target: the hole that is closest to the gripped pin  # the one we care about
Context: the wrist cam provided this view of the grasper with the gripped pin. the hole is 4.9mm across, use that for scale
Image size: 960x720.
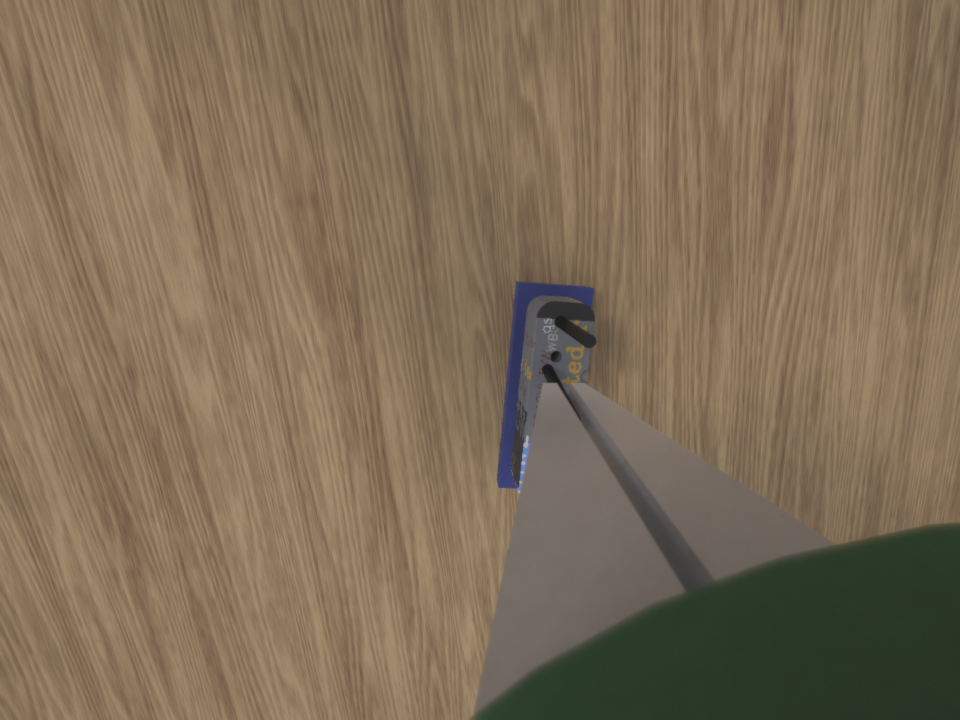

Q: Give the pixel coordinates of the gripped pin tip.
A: [547, 369]
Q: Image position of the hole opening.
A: [556, 356]
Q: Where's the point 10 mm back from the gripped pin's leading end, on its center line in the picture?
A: [551, 376]
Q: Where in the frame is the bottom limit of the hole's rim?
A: [555, 362]
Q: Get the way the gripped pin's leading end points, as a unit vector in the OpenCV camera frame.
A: [0.00, -0.26, 0.97]
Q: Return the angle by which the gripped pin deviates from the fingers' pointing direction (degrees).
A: 0°
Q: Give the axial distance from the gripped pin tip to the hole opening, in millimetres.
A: 1.6 mm
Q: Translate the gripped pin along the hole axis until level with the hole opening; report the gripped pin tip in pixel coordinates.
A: [546, 368]
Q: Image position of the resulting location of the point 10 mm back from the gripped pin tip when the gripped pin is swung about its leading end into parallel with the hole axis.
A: [553, 376]
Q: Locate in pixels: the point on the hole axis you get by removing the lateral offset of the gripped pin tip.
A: [557, 357]
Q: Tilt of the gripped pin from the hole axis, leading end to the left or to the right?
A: Right
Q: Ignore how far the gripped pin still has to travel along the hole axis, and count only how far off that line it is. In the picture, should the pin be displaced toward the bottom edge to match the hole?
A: No
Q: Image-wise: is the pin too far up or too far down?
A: Too far down
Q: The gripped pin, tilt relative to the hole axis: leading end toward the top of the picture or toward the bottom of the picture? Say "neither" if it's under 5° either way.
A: neither
